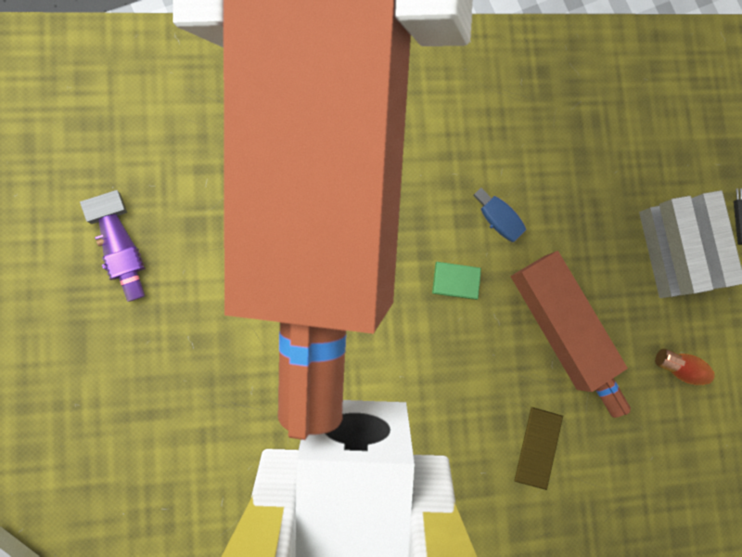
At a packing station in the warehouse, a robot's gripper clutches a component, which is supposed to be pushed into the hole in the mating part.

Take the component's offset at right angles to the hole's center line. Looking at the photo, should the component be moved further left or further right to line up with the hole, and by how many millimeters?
Further right, 8.4 mm
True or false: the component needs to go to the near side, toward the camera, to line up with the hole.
False
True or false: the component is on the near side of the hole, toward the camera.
True
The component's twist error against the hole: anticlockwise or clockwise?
The twist error is clockwise.
